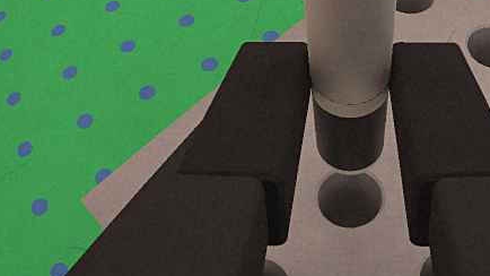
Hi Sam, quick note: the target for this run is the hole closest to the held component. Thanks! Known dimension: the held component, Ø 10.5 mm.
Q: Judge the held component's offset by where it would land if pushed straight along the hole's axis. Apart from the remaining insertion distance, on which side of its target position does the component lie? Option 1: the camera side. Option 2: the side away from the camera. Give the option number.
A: 1

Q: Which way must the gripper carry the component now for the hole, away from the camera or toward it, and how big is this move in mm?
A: Away from the camera, 3 mm.

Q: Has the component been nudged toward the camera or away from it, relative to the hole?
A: Toward it
